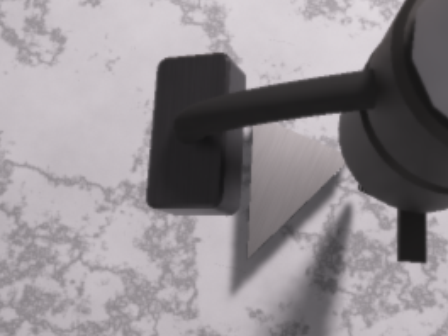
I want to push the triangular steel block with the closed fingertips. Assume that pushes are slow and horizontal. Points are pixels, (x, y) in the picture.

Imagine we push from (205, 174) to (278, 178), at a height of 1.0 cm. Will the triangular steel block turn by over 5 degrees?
No
